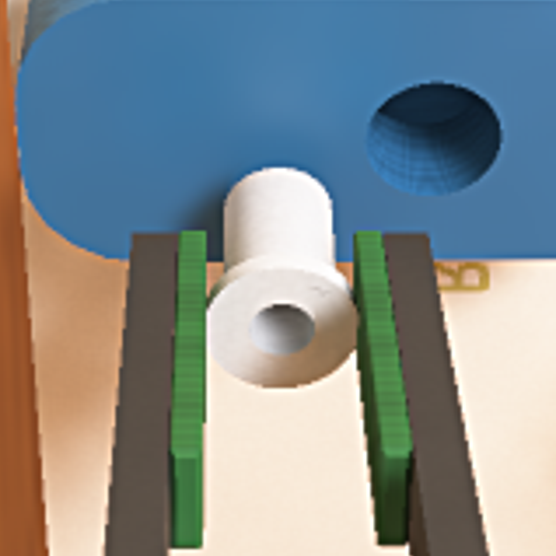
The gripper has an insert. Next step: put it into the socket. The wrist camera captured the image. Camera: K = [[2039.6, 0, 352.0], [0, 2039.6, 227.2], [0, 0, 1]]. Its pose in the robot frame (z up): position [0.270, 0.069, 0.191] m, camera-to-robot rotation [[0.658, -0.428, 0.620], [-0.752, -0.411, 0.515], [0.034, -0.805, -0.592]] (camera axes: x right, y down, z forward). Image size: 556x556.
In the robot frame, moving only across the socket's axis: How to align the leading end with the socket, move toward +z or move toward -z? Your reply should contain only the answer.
+z
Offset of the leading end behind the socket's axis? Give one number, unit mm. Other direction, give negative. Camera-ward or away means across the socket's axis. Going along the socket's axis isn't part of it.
4
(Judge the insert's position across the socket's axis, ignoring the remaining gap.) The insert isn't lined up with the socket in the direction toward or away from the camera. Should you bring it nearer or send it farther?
Nearer
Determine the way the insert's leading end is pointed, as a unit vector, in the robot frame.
[0.72, 0.70, 0.00]
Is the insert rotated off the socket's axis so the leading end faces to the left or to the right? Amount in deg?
0°
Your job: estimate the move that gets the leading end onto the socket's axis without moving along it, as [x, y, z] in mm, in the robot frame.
[10.1, -10.5, 5.6]
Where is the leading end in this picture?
[277, 212]
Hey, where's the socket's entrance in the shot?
[433, 140]
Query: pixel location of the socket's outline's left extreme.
[365, 146]
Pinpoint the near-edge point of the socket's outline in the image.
[430, 83]
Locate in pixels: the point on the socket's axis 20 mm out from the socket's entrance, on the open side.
[452, 270]
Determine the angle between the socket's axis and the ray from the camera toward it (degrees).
34°
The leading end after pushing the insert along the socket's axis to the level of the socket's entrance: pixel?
[277, 189]
